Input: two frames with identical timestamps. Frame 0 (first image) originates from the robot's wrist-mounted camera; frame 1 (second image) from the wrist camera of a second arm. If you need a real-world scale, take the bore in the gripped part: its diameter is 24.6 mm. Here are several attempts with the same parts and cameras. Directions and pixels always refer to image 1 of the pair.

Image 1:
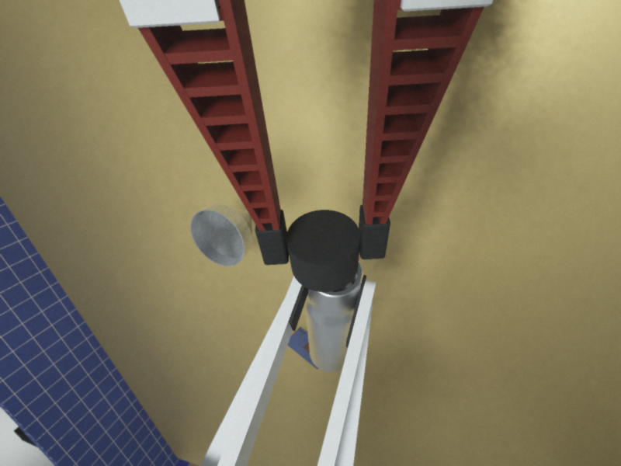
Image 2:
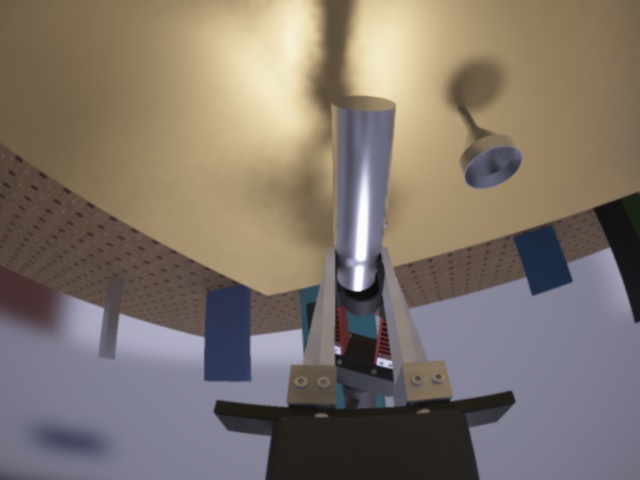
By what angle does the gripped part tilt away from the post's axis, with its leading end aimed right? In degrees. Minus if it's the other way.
+3
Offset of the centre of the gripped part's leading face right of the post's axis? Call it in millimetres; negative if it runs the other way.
-4.3
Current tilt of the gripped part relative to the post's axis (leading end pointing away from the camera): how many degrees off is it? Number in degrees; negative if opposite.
-5
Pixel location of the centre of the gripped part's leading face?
[324, 263]
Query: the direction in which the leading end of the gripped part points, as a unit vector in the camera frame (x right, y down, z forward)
[0.04, 0.68, 0.73]

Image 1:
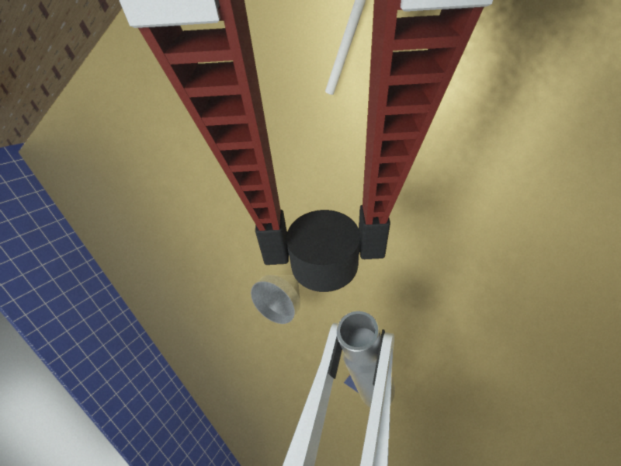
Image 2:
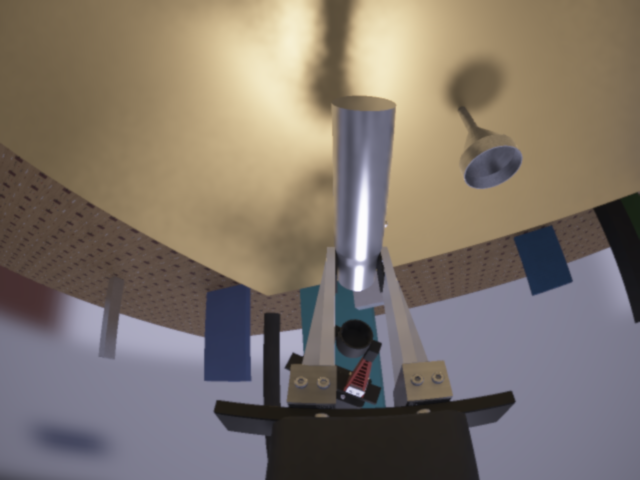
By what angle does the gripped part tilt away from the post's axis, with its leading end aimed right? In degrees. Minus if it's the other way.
-10
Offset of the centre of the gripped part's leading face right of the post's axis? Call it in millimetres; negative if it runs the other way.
-4.3
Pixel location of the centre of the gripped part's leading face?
[324, 263]
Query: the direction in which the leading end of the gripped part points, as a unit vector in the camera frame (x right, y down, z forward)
[0.04, 0.68, 0.73]
